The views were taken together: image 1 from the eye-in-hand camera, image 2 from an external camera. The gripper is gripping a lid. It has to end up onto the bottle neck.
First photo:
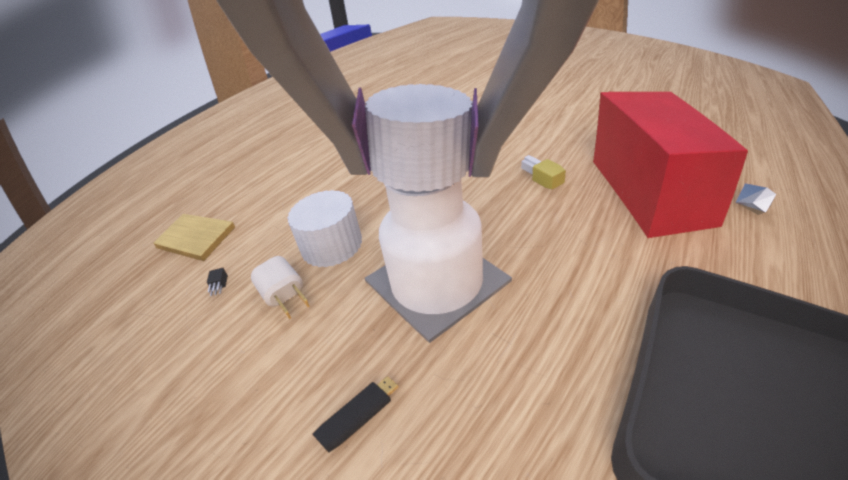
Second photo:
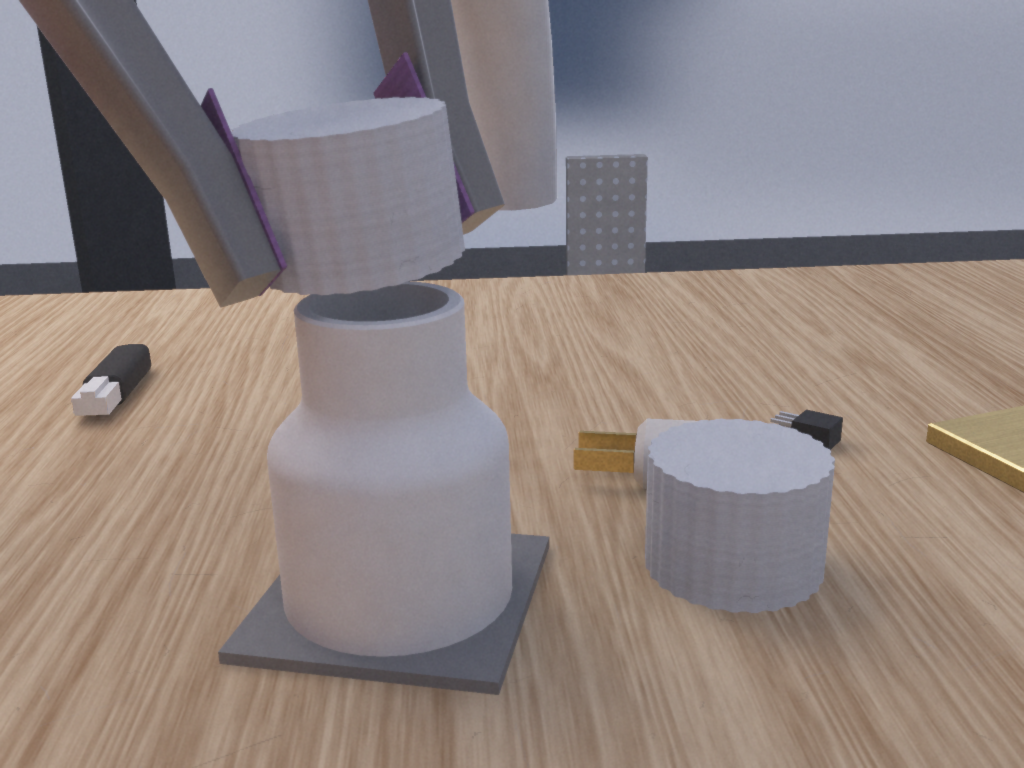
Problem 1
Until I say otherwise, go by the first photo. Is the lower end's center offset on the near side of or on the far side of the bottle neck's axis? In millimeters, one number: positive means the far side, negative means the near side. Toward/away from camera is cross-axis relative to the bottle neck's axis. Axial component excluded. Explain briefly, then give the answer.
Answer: The first photo: lower end at (419, 164), bottle neck at (422, 173)
The second photo: lower end at (363, 260), bottle neck at (379, 301)
Let g be the gap along the axis, d the offset away from the first photo's camera, and s the offset to the right in the first photo
s ≈ -0.5 mm
In the first photo it looks 4.0 mm out along the axis: 0.86 g + 0.51 d = 4.0
In the second photo it looks 8.8 mm out along the axis: 0.96 g - 0.21 d - 0.16 s = 8.8
Solving: g = 7.9 mm, d = -5.5 mm
=> -5.5

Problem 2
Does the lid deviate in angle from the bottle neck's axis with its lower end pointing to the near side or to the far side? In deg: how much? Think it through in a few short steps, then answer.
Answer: Lower end at (419, 164)
30 mm back along its center line: (418, 101)
If it were straight, that would be at (410, 101)
The difference has a component of 0.5 px to the near side
At about 0.84 px/mm, that's 0.5 / 0.84 = 0.6 mm
Its rear end leans asin(0.6 / 30) = 1° that way, so its lower end points to the far side
=> Far side, 1°

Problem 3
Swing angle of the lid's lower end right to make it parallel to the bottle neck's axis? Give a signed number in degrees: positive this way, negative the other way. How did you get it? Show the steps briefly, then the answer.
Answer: Lower end at (419, 164)
30 mm back along its center line: (418, 101)
If it were straight, that would be at (410, 101)
The difference has a component of 7.9 px right
At about 2.47 px/mm, that's 7.9 / 2.47 = 3.2 mm
Its rear end leans asin(3.2 / 30) = 6° that way, so its lower end points left
=> +6

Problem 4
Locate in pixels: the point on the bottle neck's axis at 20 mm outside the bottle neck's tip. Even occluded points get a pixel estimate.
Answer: (416, 134)

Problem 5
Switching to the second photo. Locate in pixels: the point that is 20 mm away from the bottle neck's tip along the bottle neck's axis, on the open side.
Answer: (373, 206)

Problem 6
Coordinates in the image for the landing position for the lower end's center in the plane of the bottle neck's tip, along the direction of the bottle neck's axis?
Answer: (366, 296)

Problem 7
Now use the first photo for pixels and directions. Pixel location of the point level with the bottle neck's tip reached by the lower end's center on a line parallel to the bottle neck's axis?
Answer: (421, 179)

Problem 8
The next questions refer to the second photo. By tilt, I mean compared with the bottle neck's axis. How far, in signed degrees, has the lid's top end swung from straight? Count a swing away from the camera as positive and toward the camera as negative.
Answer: -3°

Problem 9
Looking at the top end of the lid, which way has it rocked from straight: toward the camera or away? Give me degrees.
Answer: Toward the camera, 3°
